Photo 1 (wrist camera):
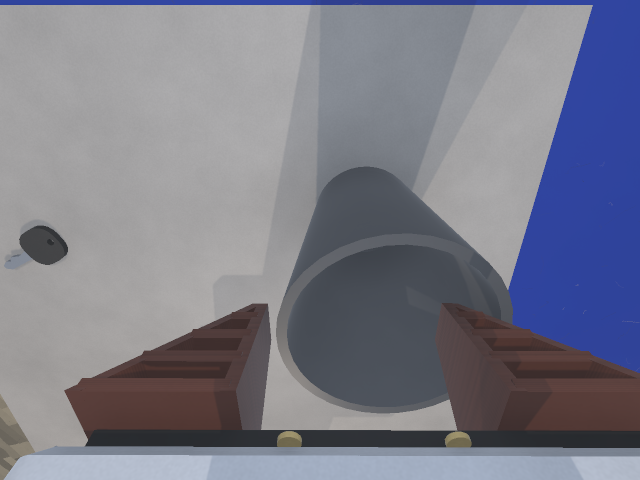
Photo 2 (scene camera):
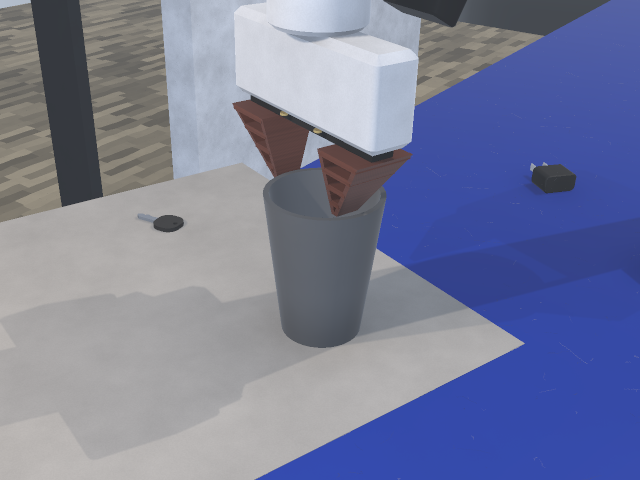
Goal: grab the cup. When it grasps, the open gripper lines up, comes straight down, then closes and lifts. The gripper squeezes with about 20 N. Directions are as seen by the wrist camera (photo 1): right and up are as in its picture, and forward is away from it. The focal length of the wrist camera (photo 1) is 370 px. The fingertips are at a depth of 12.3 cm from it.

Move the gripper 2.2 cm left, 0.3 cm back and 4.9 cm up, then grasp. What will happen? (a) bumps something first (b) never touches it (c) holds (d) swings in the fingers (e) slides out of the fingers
a

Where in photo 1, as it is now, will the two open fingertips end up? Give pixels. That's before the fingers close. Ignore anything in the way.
[201, 173] and [373, 173]
